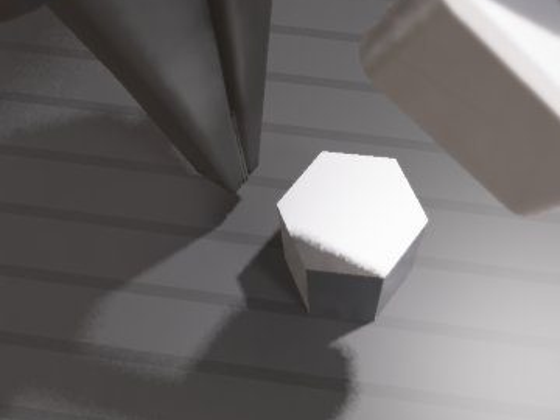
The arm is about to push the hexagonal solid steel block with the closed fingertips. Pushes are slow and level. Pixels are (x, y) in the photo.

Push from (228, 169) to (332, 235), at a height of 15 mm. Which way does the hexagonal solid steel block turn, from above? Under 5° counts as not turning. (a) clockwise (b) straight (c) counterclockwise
b
